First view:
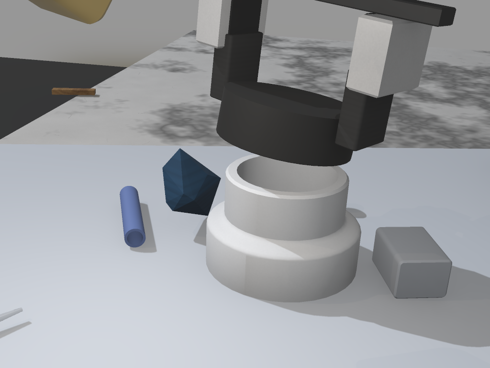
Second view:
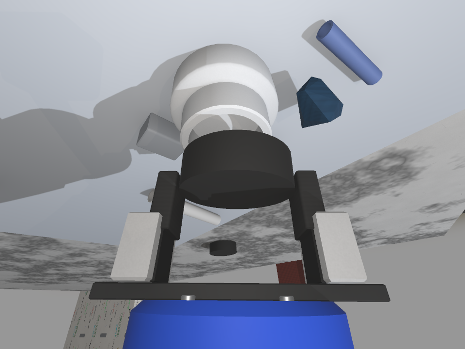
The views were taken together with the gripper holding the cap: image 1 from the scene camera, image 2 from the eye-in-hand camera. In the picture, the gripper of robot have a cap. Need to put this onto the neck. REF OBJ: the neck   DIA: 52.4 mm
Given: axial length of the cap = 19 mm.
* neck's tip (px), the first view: (287, 172)
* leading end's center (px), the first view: (283, 142)
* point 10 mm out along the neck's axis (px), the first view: (288, 149)
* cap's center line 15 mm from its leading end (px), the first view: (291, 108)
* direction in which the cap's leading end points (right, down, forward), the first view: [-0.19, 0.93, 0.31]
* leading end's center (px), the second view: (236, 161)
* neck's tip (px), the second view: (226, 143)
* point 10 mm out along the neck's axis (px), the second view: (227, 157)
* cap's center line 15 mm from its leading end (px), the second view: (236, 186)
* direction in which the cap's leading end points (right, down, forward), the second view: [0.01, -0.91, 0.41]
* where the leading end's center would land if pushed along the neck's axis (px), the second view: (235, 145)
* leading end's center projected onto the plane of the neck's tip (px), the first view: (281, 167)

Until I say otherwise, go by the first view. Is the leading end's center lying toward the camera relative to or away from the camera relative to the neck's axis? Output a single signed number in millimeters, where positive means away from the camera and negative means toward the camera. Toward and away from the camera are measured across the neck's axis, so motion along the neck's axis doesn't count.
+5.0

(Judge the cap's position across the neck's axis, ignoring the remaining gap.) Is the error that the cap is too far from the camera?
Yes

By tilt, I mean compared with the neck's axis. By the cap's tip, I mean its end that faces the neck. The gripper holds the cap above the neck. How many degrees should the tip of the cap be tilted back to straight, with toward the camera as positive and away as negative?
-4°

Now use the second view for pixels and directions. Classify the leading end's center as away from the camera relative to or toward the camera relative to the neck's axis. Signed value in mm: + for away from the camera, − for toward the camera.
+2.5

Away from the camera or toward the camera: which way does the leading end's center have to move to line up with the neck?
toward
